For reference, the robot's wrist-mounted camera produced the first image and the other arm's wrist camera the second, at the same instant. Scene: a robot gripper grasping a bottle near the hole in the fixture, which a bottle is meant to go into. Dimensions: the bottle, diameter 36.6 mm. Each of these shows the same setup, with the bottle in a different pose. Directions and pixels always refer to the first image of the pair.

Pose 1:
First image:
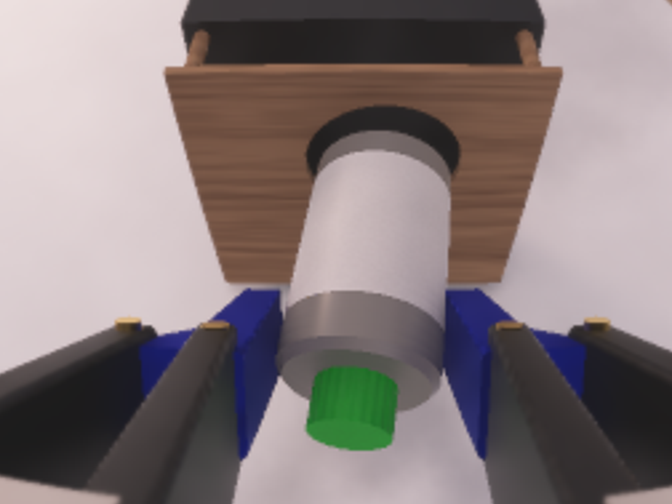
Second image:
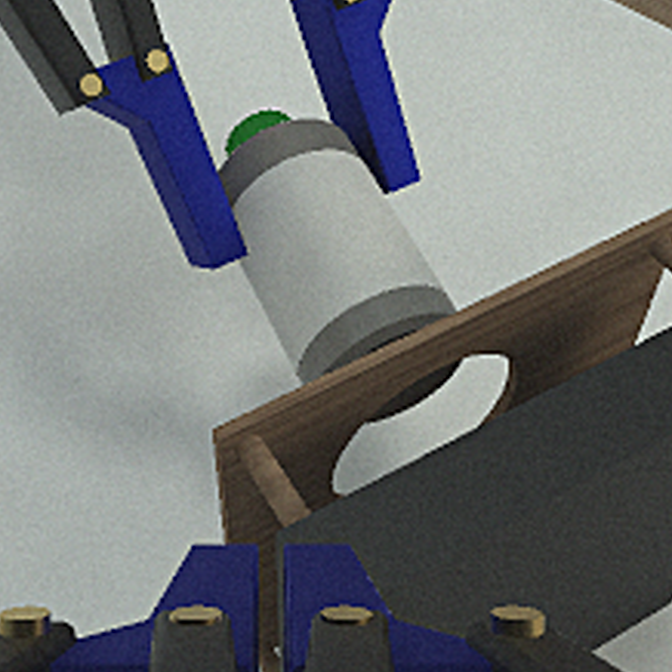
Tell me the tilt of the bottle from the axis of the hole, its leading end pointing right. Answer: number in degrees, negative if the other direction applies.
7
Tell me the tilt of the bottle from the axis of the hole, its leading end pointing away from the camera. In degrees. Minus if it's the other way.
3

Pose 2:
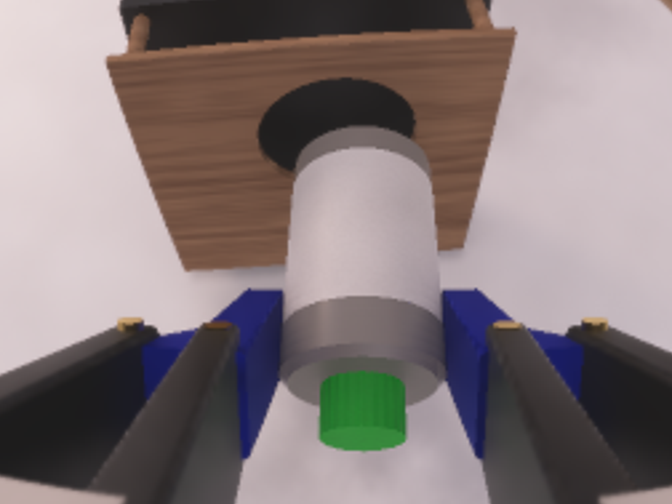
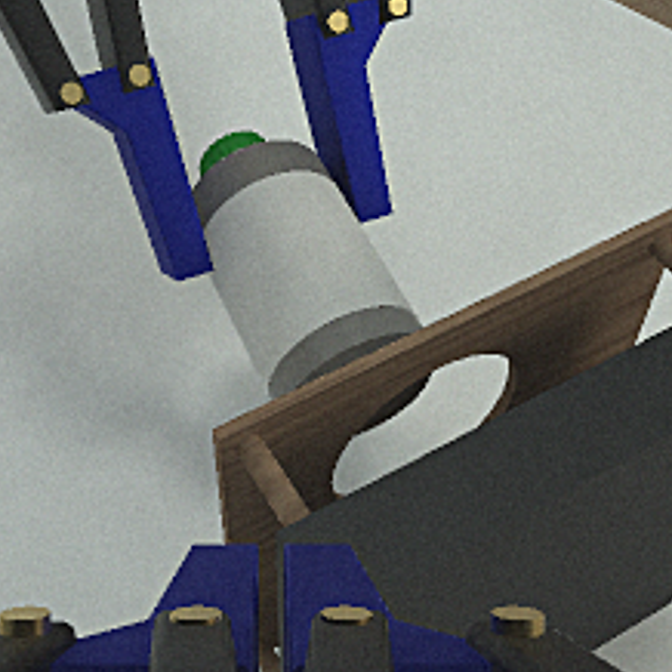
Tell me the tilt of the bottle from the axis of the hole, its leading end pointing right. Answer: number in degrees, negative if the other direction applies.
6
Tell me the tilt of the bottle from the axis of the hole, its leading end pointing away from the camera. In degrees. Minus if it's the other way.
3

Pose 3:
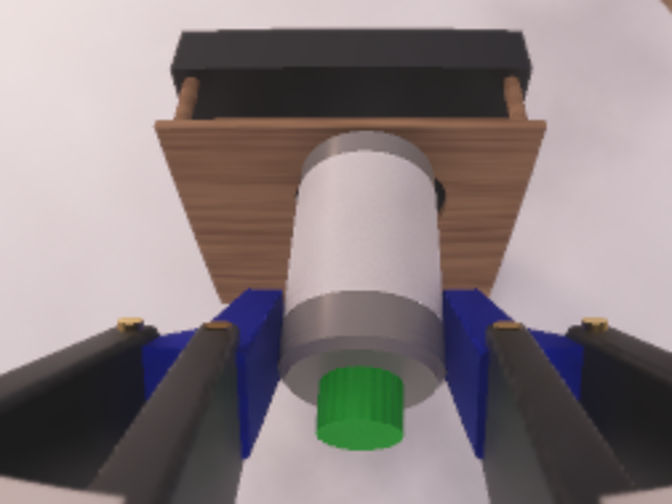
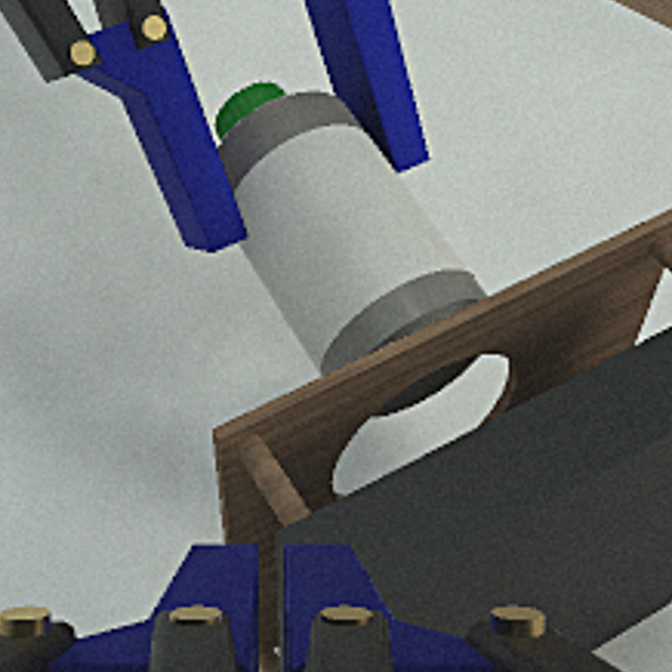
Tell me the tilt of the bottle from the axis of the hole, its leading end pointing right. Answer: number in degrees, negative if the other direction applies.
1
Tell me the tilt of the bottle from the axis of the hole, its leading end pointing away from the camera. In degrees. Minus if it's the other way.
6
